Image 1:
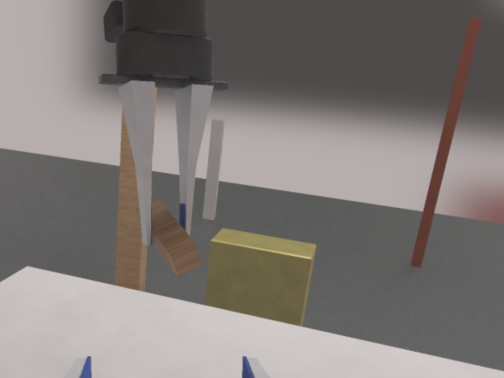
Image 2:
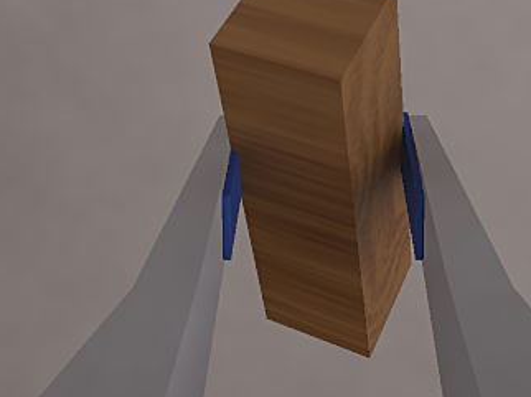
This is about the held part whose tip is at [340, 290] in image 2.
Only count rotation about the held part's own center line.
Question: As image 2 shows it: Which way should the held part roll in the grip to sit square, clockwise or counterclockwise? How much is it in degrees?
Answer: counterclockwise, 25°
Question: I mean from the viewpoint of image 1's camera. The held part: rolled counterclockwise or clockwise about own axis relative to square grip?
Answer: counterclockwise
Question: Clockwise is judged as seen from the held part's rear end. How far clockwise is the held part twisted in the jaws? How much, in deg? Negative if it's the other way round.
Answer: 25
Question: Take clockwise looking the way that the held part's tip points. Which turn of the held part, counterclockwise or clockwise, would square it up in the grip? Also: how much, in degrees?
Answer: counterclockwise, 25°
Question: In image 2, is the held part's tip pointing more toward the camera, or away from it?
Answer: away
